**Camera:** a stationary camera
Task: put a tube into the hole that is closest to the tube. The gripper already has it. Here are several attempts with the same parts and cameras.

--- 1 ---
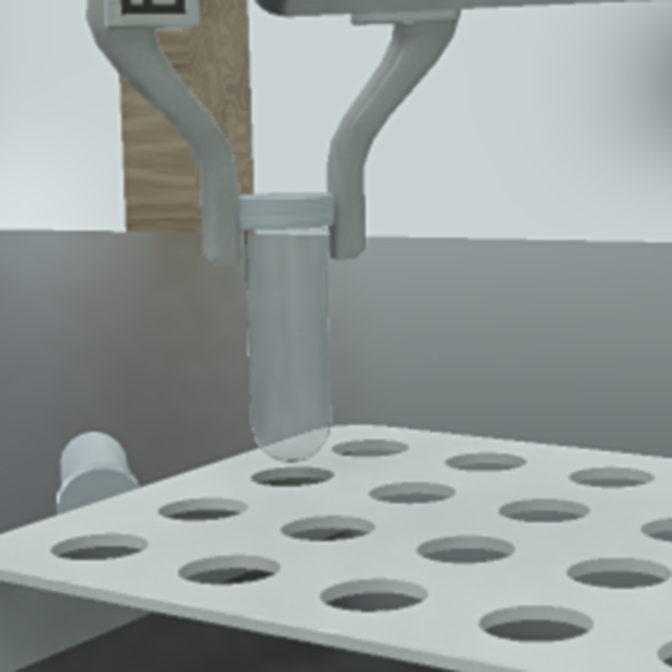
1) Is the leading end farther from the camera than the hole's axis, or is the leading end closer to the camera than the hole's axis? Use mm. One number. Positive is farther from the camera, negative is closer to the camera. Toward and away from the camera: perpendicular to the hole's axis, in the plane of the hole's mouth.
-0.1
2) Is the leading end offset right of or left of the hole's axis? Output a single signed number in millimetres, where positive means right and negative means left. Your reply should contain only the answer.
0.1
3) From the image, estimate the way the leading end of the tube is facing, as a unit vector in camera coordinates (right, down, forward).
[0.02, 0.99, 0.11]

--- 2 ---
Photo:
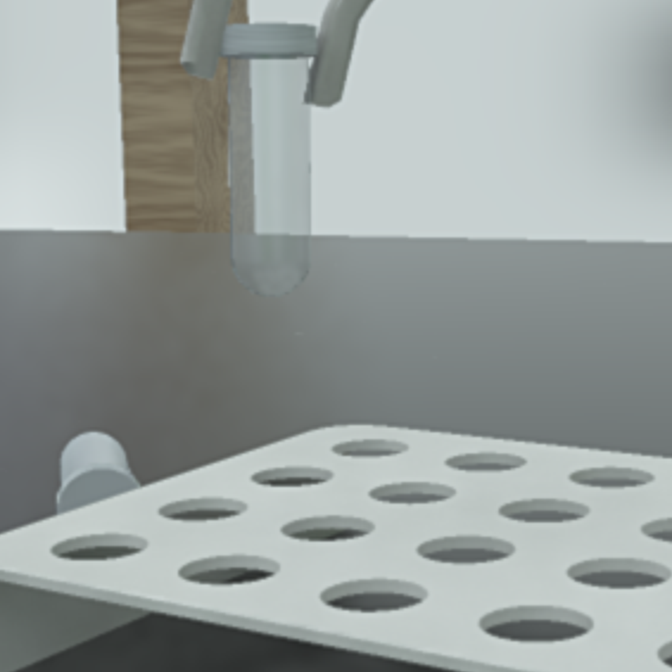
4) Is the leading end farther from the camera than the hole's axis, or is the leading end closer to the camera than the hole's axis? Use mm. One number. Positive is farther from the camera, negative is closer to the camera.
0.8
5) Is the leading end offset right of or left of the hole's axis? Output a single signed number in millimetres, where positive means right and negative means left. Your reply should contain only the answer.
-2.9
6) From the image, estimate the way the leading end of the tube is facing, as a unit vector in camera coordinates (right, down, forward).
[0.01, 1.00, 0.05]

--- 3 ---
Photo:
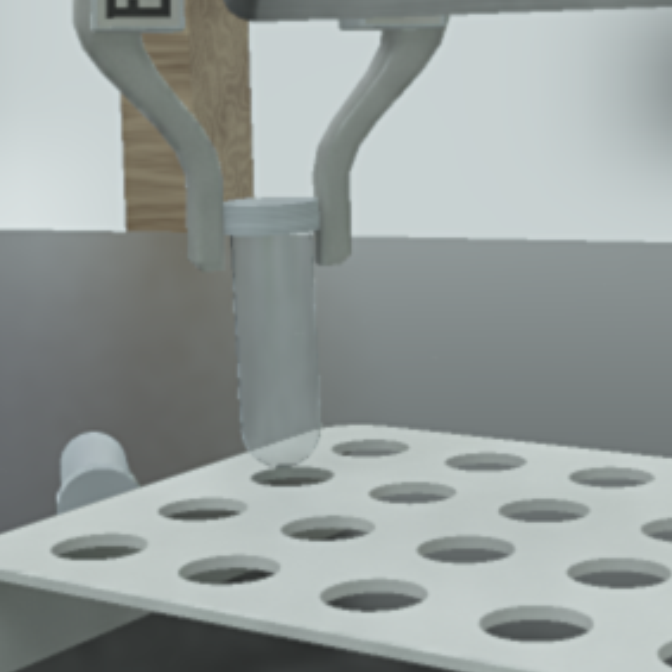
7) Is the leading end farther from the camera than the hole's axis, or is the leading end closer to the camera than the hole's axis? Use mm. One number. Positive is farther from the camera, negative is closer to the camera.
-0.4
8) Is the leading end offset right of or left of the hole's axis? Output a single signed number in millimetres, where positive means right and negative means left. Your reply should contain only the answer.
-1.7
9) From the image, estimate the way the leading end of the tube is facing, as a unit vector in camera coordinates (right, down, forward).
[0.04, 0.99, 0.11]
